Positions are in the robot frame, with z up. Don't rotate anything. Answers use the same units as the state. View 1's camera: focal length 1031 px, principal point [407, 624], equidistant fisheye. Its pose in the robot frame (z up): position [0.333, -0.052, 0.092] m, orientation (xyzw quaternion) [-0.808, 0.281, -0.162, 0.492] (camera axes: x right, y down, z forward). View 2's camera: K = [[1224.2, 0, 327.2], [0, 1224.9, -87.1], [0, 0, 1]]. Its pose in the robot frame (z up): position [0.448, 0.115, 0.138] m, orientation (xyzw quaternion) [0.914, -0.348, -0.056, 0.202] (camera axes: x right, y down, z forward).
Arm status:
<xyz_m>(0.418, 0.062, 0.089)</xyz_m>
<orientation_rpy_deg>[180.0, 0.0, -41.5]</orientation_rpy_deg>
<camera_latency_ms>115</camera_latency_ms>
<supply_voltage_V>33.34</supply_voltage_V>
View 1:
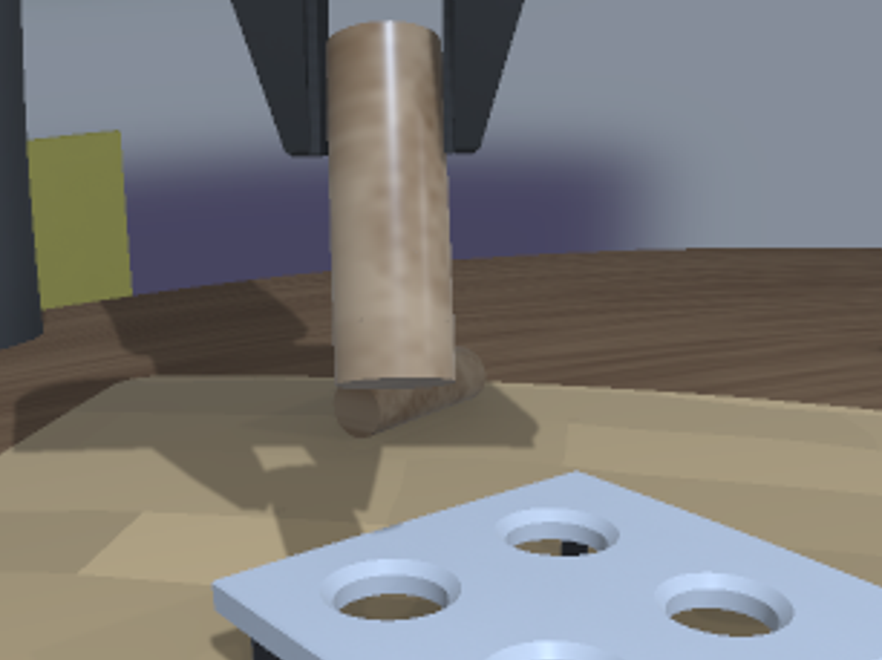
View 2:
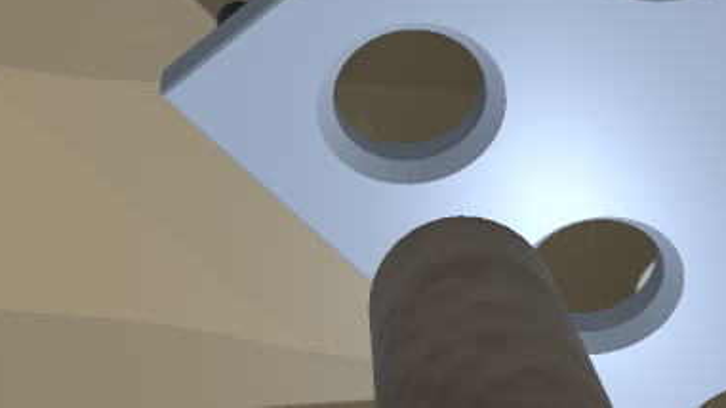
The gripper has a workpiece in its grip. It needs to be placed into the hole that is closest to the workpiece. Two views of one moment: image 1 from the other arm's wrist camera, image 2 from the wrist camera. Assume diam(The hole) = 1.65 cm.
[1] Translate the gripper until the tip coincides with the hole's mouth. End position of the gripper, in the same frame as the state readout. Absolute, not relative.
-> (0.417, 0.063, 0.059)
